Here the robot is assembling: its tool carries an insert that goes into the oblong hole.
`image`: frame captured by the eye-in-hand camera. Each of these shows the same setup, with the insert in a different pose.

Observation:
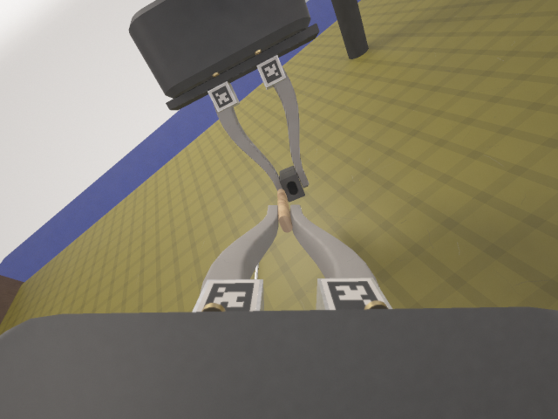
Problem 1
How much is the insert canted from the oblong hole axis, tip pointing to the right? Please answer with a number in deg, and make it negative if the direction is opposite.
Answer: -1.1
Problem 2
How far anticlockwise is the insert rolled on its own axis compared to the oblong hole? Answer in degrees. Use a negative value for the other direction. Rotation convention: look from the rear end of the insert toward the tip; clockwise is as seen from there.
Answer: +0.1
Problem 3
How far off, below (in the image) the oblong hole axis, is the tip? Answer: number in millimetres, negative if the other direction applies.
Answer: +3.6
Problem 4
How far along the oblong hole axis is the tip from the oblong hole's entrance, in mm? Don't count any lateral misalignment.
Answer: Can't tell exactly when looking along the axis: roughly 0 to 15 mm. A look from the side would help.

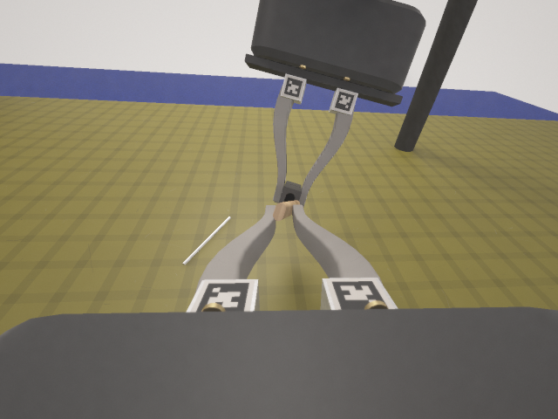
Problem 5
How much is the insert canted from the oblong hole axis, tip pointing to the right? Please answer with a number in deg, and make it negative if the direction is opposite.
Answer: +7.3
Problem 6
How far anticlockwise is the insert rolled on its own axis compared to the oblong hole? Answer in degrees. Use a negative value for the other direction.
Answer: -1.4
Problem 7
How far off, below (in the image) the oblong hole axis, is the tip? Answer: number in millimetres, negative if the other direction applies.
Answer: +3.8
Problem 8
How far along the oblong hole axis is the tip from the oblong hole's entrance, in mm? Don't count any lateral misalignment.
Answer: Can't tell exactly when looking along the axis: roughly 0 to 13 mm. A look from the side would help.
